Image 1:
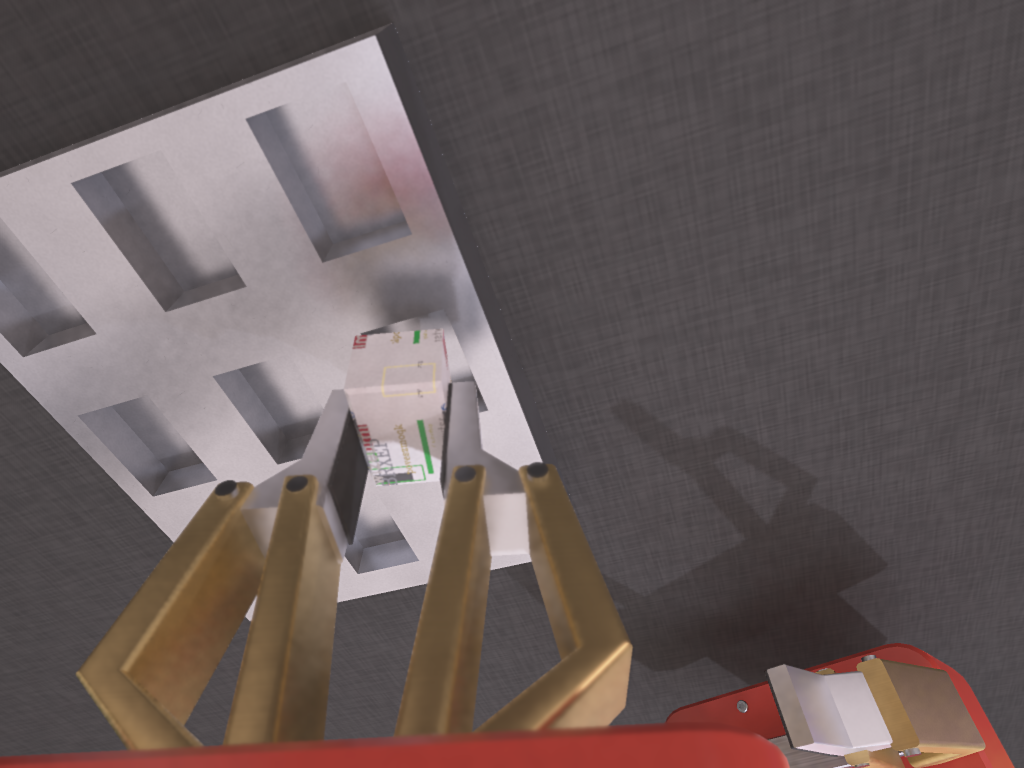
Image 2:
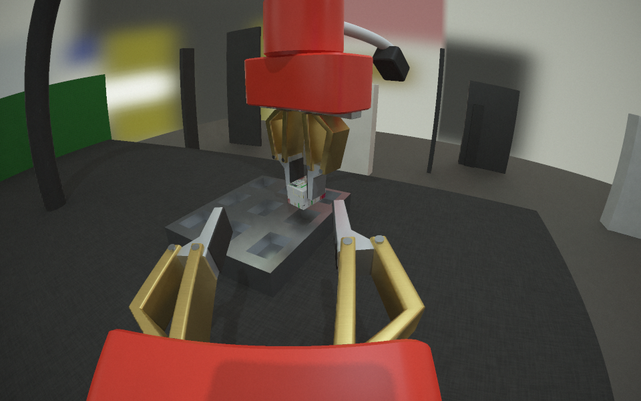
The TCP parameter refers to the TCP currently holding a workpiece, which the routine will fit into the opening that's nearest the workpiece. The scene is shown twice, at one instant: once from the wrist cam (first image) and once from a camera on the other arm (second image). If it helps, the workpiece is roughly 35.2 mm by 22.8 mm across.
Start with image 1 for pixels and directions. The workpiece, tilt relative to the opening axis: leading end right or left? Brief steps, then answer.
Leading end at (410, 380)
20 mm back along its center line: (405, 432)
If it were straight, that would be at (400, 426)
The difference has a component of 6.2 px right
At about 3.99 px/mm, that's 6.2 / 3.99 = 1.6 mm
Its tail end leans asin(1.6 / 20) = 5° that way, so its leading end points left
Final answer: Left
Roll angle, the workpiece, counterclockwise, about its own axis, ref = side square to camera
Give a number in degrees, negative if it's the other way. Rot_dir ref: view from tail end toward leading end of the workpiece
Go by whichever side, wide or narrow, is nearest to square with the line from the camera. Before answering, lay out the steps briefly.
Across its leading end, its midline runs from (373, 384) to (447, 377)
Square to the camera, that would run from (372, 377) to (447, 384)
So it's rolled about 13° counterclockwise
Final answer: 13
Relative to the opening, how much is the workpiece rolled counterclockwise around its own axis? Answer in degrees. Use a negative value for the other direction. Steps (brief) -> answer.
Across its leading end, its midline runs from (373, 384) to (447, 377)
Matched to the opening, that would run from (376, 390) to (445, 370)
So it's rolled about 14° clockwise
Final answer: -14
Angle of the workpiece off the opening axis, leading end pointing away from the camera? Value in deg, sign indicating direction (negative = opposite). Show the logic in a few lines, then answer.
If it were straight, the workpiece would be seen about 36° from end-on
It's seen about 41° from end-on
Its tail end leans 41 - 36 = 5° away from the camera, so its leading end points towards the camera
Final answer: -5
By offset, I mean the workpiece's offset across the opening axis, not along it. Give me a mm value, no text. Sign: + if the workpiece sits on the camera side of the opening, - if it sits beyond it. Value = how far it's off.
7.9
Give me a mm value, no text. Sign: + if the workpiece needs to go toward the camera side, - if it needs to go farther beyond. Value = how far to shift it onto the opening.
-7.9
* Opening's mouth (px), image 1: (427, 373)
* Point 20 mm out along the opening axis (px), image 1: (419, 413)
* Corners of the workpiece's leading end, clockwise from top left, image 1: (360, 336), (439, 329), (454, 420), (384, 426)
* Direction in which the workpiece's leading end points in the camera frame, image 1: [-0.06, -0.65, 0.75]
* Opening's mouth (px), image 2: (302, 217)
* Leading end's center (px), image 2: (306, 200)
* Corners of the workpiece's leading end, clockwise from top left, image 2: (289, 203), (310, 191), (324, 197), (303, 210)
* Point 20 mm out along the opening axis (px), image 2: (302, 200)
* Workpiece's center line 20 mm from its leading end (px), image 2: (306, 184)
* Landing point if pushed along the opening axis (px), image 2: (306, 213)
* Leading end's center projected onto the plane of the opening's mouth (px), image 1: (417, 349)
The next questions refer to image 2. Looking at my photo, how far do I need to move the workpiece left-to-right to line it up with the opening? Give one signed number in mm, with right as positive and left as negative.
-4.8 mm
